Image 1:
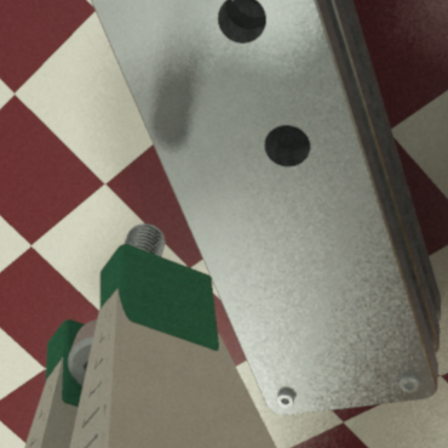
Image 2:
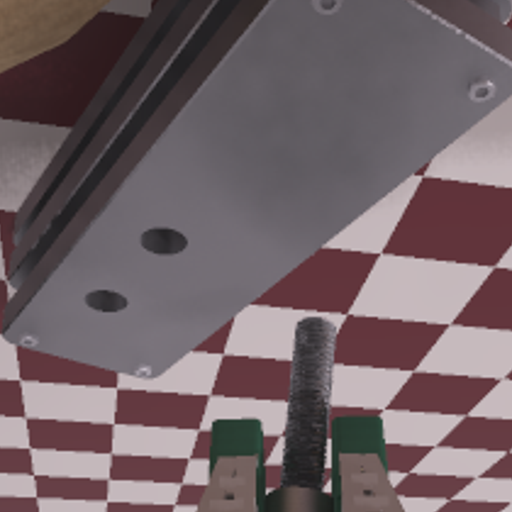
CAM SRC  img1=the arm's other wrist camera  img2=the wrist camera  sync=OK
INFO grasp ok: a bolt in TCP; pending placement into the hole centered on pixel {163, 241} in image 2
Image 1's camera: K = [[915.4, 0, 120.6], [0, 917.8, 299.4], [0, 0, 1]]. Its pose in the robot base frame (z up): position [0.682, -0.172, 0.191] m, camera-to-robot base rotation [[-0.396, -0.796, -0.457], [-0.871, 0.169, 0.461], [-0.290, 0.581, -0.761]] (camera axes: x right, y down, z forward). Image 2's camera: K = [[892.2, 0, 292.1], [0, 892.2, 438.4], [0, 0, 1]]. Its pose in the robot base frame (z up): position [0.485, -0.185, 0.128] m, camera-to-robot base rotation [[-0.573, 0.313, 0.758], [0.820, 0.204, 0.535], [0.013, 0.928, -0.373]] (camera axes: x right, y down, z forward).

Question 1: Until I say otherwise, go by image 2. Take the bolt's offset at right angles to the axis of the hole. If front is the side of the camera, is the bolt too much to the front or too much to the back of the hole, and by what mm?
Too much to the back, 9.8 mm.
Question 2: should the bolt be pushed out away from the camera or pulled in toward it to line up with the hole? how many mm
pulled in toward the camera, 9.8 mm
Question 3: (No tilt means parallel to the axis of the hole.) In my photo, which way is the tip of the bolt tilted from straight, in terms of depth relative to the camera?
Away from the camera
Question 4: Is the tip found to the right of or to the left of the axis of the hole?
Right
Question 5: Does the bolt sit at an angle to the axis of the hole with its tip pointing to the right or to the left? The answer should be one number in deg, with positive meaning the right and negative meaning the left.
6
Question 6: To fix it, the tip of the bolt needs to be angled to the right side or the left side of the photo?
It needs to be angled to the left side.
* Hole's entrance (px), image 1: (287, 146)
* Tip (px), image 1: (146, 240)
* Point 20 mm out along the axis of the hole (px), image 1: (269, 198)
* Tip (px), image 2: (316, 327)
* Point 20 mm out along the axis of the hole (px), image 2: (159, 337)
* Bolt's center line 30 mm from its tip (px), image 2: (303, 469)
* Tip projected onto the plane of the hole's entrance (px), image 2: (314, 273)
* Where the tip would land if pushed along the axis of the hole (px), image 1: (161, 209)
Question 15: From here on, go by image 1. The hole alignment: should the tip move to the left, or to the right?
Right
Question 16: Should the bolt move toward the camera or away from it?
toward
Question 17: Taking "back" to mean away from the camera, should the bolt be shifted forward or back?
forward
